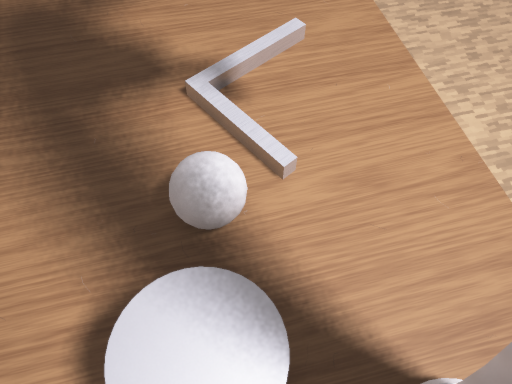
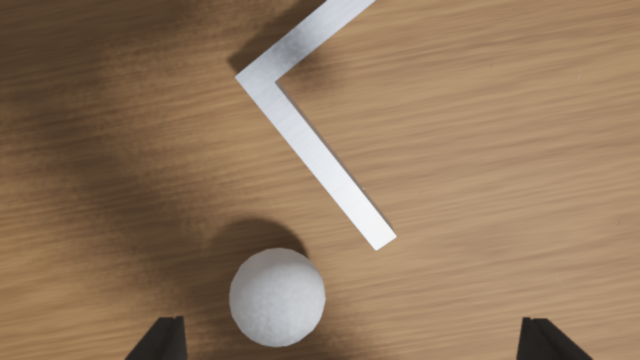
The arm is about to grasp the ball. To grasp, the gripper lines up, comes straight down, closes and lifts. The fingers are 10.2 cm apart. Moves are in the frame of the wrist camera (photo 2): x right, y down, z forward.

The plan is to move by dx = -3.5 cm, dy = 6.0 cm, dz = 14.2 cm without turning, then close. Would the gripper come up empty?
Yes

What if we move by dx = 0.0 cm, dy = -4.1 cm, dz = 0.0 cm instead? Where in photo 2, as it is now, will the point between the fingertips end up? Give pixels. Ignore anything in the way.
(352, 203)

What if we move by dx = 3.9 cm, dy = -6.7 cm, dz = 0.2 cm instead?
(479, 120)

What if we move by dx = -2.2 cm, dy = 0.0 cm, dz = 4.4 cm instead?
(290, 300)

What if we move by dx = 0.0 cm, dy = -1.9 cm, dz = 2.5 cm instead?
(347, 262)

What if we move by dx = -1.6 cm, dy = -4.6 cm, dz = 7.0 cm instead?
(306, 184)

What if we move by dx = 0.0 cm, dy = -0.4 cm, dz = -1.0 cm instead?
(354, 335)

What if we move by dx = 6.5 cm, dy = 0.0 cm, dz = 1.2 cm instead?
(544, 325)
